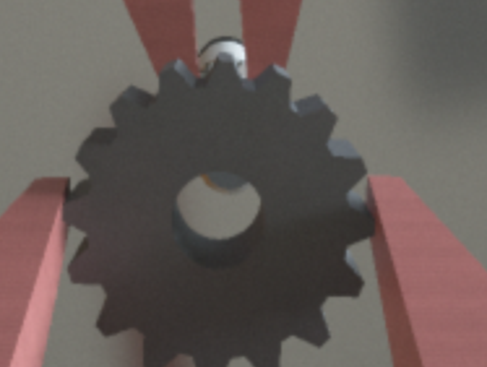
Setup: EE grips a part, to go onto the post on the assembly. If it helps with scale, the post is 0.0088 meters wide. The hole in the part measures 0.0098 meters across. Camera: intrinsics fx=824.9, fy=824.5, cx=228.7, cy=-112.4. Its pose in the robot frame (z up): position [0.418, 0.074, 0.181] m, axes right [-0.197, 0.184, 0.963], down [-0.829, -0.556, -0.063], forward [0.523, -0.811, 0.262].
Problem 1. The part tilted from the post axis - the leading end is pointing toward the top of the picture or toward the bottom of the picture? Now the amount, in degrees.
3° down
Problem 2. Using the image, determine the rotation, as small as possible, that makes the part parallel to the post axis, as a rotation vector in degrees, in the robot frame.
[0, 1, 3]
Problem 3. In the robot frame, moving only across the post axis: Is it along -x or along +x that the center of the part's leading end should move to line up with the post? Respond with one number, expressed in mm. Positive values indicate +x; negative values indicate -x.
-0.3
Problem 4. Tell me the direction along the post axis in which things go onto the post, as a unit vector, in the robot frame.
[0.47, -0.85, 0.25]
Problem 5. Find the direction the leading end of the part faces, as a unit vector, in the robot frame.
[0.43, -0.87, 0.25]
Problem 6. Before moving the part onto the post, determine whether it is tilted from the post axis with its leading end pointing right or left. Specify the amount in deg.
0°
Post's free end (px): (230, 162)
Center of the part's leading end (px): (218, 195)
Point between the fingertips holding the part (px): (218, 192)
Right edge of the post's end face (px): (256, 162)
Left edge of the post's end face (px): (204, 163)
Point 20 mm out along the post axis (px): (232, 211)
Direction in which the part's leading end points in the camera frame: [-0.01, 0.11, 0.99]
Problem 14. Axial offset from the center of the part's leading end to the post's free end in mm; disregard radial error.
Can't tell exactly when looking along the axis: probably 9 to 21 mm. A side view would settle it.
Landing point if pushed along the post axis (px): (219, 163)
